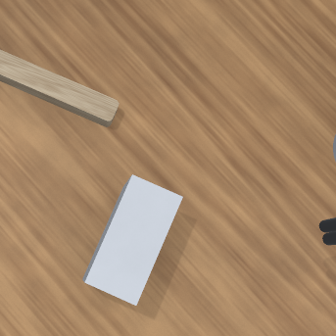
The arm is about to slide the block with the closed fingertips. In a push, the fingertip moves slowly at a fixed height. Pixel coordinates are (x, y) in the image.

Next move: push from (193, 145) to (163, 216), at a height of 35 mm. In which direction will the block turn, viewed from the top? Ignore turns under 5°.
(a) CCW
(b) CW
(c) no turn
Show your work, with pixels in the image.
In the image, it goes mostly down.
The center of mass is at (129, 240).
The push's line passes right of the center of mass.
Pushing down, right of the center of mass, turns it clockwise.
Answer: b
